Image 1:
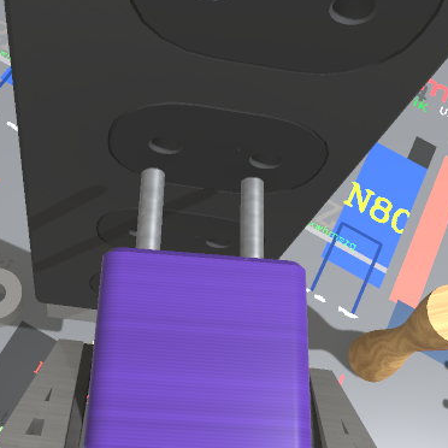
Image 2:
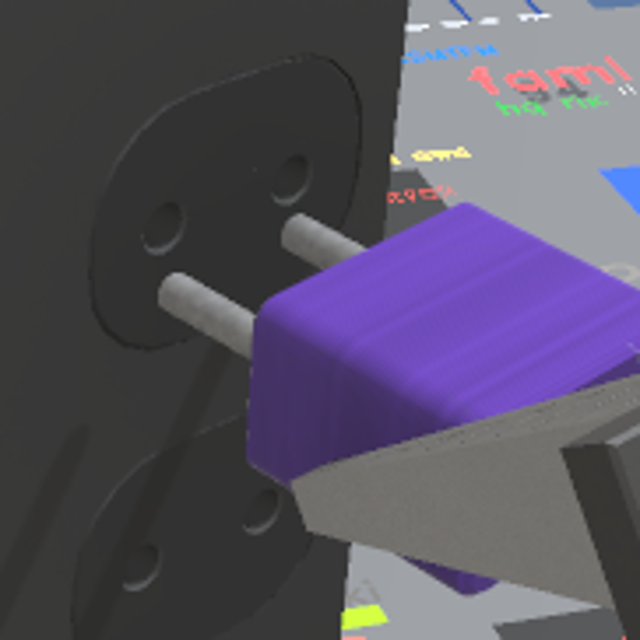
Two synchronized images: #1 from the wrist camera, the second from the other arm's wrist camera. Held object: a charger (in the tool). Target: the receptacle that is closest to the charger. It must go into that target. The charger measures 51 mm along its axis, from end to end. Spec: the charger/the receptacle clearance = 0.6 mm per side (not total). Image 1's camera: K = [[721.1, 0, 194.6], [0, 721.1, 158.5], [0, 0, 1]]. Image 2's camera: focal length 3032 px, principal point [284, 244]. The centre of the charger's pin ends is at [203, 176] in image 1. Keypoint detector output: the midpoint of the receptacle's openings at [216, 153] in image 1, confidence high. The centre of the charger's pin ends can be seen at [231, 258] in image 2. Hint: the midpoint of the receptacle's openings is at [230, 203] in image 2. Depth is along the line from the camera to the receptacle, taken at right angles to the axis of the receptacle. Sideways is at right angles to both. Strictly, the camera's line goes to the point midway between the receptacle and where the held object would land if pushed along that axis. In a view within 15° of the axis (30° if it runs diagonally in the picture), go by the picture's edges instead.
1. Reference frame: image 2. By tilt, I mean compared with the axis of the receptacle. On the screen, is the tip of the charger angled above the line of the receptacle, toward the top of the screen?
No
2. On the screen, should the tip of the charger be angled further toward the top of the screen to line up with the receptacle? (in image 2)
Yes
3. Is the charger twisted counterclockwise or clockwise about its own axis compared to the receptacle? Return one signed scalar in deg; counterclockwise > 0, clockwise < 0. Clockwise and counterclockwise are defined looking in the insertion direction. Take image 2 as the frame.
2
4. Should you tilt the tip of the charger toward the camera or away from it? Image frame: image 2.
away
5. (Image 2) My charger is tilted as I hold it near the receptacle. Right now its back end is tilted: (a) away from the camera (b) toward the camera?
a
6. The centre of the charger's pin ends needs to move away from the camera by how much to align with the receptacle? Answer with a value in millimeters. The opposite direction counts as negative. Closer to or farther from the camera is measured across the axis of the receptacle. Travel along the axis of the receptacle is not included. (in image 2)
-2.5
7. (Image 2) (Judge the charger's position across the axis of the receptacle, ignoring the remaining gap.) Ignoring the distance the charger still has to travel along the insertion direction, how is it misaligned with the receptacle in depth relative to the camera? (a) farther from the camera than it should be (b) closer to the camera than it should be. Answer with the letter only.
a
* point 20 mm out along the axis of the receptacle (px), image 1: [208, 255]
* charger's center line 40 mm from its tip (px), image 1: [195, 394]
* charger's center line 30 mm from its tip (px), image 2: [433, 372]
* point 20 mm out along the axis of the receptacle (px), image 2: [356, 278]
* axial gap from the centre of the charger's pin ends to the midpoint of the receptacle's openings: 2.2 mm
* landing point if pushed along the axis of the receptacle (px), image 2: [217, 250]
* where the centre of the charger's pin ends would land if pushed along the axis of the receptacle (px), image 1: [204, 165]
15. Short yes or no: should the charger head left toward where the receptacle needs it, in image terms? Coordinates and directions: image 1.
No
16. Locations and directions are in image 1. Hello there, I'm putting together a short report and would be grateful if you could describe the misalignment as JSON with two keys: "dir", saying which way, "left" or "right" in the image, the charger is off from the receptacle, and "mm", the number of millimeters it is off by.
{"dir": "left", "mm": 2.2}
